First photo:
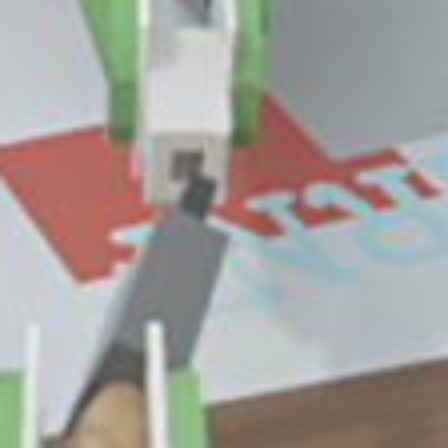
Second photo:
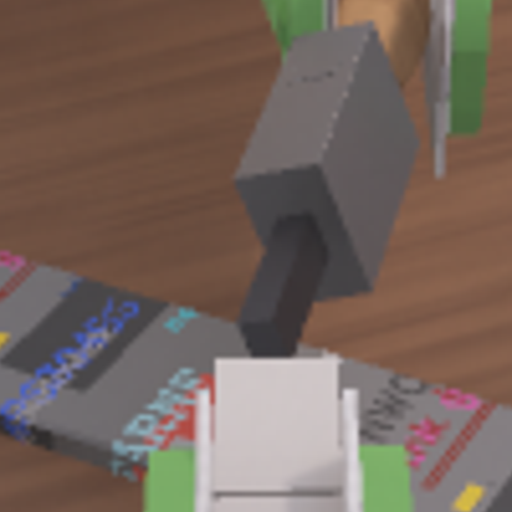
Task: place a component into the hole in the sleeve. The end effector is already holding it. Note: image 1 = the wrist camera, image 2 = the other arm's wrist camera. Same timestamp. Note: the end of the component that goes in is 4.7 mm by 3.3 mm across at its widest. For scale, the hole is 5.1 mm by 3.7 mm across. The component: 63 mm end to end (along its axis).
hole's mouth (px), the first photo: [187, 168]
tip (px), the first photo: [198, 189]
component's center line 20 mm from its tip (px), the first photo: [162, 291]
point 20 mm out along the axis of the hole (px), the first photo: [194, 271]
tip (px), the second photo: [263, 343]
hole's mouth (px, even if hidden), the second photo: [277, 408]
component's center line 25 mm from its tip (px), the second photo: [327, 171]
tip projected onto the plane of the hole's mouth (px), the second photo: [264, 393]
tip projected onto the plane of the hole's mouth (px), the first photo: [196, 157]
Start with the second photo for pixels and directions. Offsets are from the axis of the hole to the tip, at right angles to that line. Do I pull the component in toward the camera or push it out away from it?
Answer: Push it out away from the camera, 1.6 mm.
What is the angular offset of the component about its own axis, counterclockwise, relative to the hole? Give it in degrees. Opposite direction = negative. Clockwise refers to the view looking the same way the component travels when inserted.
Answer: -20
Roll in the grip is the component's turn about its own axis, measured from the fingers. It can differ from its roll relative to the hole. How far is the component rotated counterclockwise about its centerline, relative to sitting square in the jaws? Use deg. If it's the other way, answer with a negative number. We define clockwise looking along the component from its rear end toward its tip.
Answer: -22
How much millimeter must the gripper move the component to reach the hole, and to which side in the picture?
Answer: 1.0 mm to the right
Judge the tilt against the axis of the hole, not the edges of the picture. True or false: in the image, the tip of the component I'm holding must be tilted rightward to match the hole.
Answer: True
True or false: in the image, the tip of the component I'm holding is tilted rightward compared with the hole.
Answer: False
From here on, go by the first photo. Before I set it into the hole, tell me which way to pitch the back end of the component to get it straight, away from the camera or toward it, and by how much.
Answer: Away from the camera by 3°
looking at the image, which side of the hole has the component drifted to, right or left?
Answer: right
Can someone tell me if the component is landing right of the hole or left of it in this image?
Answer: It's landing right of it.
